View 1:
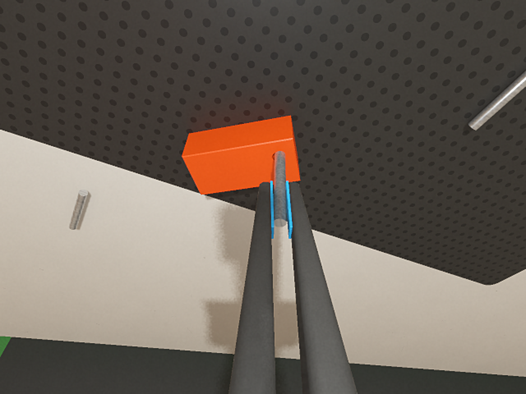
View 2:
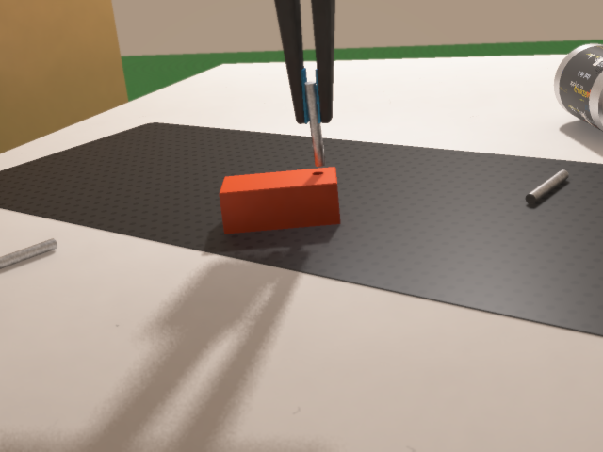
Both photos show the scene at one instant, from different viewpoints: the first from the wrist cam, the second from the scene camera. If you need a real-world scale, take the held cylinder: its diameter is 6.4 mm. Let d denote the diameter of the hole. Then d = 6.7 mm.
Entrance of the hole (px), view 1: x=277, y=157
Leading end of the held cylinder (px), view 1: x=280, y=155
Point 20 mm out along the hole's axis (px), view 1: x=278, y=179
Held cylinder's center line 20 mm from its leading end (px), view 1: x=279, y=179
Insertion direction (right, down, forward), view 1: [0.01, -0.71, 0.70]
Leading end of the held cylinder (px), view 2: x=320, y=164
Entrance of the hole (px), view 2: x=317, y=173
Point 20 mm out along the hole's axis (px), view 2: x=314, y=140
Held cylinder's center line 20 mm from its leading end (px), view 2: x=316, y=132
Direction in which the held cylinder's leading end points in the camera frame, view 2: [0.13, 0.92, 0.37]
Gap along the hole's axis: 3.9 mm
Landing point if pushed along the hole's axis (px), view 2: x=321, y=171
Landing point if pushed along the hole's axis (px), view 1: x=279, y=151
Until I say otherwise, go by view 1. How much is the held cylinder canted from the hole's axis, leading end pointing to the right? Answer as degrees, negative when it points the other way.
2
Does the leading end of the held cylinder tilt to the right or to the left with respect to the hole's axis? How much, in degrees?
2 deg right
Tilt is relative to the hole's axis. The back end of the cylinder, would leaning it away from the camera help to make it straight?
No
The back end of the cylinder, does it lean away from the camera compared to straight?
Yes
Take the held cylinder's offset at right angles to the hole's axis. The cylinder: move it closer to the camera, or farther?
Farther
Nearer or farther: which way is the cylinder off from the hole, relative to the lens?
Nearer
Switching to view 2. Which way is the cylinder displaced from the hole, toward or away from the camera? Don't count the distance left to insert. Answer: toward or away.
away
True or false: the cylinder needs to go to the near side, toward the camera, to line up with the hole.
True
